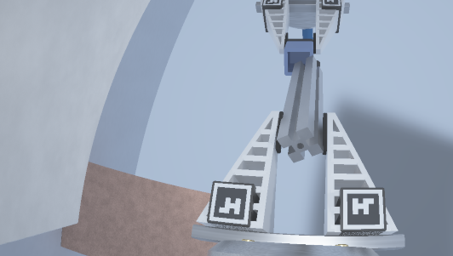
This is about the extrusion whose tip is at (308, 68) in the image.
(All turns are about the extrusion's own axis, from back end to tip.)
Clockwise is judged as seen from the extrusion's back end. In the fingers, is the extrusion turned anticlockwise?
yes
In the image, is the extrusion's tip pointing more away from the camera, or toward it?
away
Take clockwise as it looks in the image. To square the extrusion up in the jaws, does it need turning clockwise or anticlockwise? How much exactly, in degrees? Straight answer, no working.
clockwise, 28°
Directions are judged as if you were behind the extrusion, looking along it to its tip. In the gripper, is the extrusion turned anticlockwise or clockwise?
anticlockwise
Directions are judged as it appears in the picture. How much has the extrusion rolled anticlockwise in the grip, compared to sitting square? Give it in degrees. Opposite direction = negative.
28
